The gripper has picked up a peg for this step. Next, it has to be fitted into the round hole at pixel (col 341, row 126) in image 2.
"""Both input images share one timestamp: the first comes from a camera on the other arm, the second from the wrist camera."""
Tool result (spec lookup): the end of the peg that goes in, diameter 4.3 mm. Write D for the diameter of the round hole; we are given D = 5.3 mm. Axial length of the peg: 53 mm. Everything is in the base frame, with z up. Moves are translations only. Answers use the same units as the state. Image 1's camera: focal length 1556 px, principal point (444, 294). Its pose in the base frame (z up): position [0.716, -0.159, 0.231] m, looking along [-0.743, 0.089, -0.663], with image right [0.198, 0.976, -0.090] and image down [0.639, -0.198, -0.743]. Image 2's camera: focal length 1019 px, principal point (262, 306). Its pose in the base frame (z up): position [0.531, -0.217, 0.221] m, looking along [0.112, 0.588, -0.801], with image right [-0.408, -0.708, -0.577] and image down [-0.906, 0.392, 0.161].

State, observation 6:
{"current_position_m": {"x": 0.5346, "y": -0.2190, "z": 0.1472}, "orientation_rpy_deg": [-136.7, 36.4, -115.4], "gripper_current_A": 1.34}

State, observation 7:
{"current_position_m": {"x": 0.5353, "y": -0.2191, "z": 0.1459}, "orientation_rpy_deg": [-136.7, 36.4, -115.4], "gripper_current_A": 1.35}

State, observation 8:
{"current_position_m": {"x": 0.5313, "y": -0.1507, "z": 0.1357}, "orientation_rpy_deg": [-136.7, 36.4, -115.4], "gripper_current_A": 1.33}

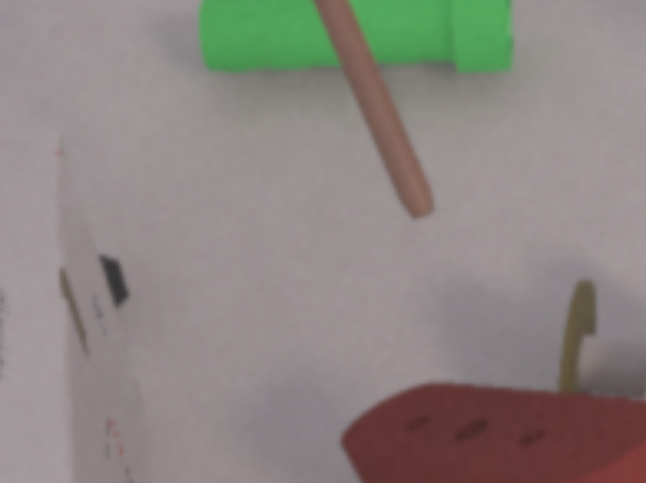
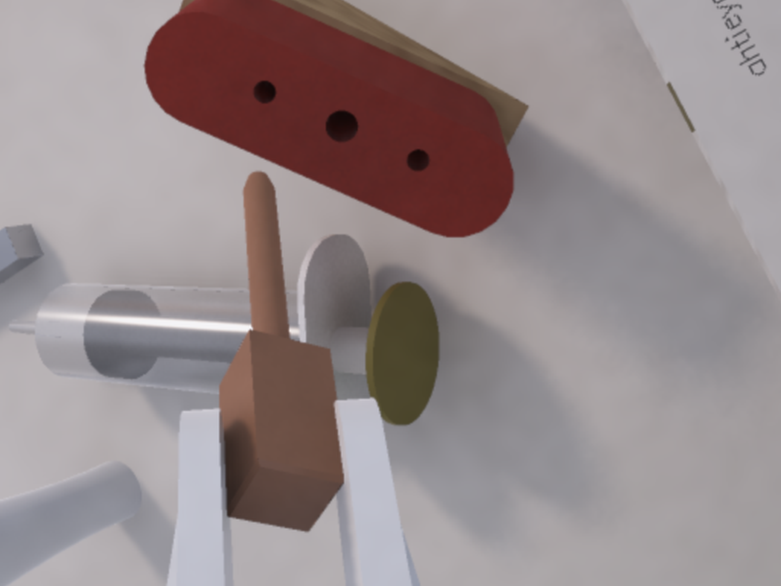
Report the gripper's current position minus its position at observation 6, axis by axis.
{"x": -0.0033, "y": 0.0683, "z": -0.0115}
